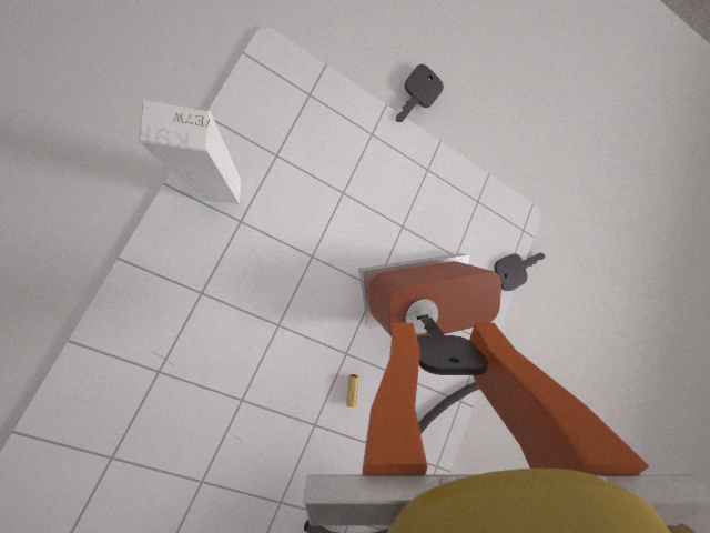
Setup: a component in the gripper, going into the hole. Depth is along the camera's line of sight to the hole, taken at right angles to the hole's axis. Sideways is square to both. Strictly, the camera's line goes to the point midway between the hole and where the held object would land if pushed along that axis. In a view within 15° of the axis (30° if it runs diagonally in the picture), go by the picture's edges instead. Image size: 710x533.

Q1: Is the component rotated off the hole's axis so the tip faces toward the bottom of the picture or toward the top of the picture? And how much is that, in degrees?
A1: Up, 10°

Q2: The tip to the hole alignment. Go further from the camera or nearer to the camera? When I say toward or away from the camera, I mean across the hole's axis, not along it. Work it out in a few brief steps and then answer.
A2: Tip at (424, 317), hole at (422, 317)
Gap along the axis ≈ 3.5 mm
Pushed straight in, it lands at (421, 315)
Its miss has a component of 2.1 px nearer to the camera
Scale that way ≈ 1.43 px/mm
Offset = 2.1 / 1.43 = 1.5 mm
So: Further

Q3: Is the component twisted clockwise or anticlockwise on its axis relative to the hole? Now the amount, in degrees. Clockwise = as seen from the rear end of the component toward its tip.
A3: Clockwise, 5°

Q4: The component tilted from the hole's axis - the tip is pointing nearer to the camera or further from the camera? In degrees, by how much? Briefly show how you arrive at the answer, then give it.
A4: Tip at (424, 317)
50 mm back along its center line: (457, 369)
If it were straight, that would be at (492, 366)
The difference has a component of 21.4 px nearer to the camera
At about 1.9 px/mm, that's 21.4 / 1.9 = 11.3 mm
Its rear end leans asin(11.3 / 50) = 13° that way, so its tip points further from the camera
So: Further, 13°

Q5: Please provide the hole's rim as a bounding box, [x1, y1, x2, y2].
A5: [416, 314, 428, 320]

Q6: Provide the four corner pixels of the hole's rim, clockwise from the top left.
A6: (416, 316), (428, 314), (428, 317), (416, 320)

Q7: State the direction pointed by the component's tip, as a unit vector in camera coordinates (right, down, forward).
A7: [0.00, -0.21, 0.98]

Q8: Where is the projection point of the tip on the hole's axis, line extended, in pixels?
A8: (425, 319)
